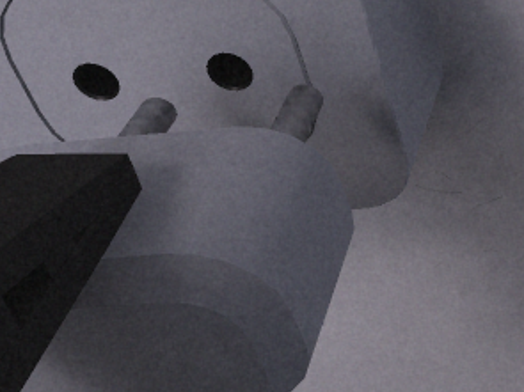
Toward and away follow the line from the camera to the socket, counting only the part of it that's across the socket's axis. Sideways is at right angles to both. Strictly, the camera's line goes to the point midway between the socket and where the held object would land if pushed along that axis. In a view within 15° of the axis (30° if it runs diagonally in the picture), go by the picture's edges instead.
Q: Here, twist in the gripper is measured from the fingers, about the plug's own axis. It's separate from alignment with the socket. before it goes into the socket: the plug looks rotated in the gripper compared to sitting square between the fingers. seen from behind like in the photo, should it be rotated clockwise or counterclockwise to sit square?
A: clockwise
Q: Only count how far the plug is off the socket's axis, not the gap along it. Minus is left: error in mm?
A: 9.0 mm
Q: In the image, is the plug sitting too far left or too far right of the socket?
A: Right
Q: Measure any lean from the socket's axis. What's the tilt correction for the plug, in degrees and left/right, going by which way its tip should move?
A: 2° right
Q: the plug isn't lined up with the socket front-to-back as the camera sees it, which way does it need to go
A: back, away from the camera
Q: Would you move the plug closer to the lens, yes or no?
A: No
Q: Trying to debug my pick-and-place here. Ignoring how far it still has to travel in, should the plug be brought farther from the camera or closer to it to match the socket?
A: Farther
